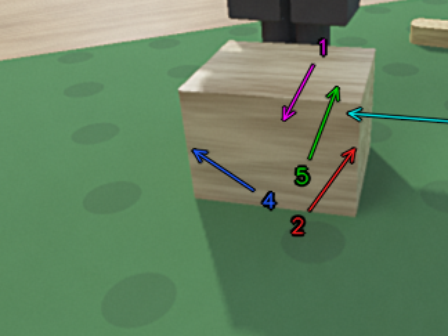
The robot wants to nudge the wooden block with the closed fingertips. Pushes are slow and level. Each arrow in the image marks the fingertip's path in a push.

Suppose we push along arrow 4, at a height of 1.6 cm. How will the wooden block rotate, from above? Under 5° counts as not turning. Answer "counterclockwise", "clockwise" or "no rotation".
clockwise
